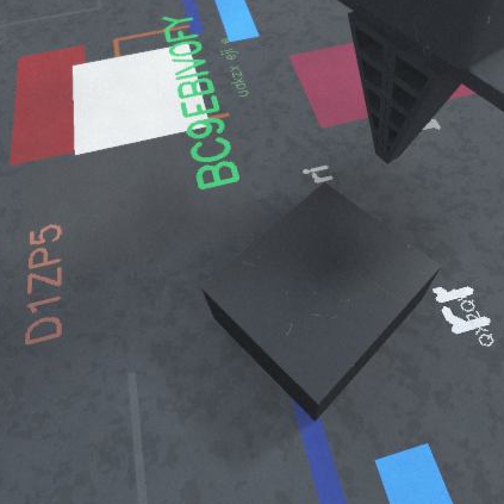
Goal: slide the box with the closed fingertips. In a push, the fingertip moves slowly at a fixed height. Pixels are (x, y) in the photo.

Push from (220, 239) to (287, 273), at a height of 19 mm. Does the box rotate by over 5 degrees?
No
